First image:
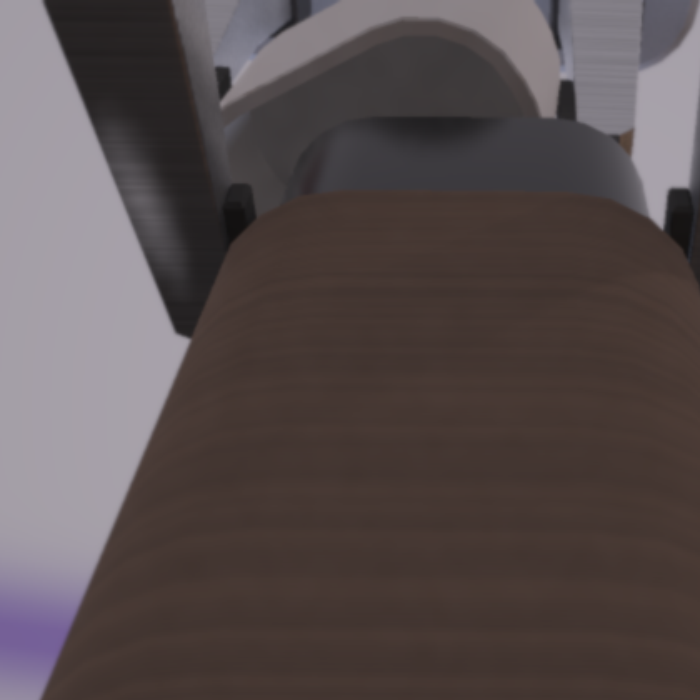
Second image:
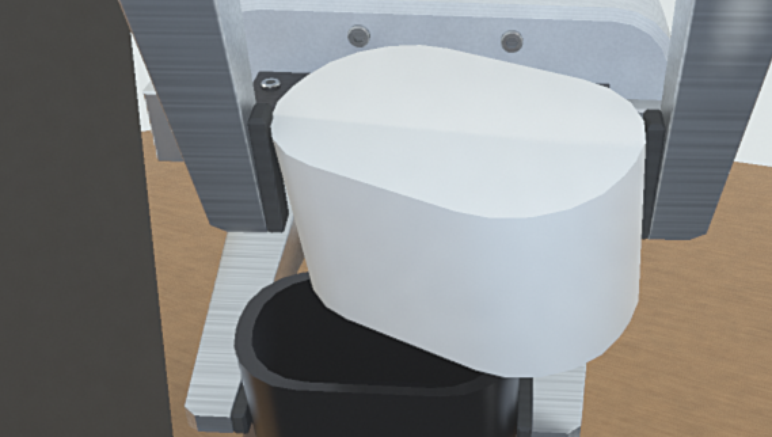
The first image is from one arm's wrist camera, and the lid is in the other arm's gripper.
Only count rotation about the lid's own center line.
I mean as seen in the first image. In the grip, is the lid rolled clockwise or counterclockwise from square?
Counterclockwise
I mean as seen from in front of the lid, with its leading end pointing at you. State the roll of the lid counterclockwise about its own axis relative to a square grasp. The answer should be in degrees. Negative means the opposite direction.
30.1
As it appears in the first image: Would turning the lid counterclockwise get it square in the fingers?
No
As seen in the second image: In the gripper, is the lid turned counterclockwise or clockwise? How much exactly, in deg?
Clockwise, 30.1 degrees
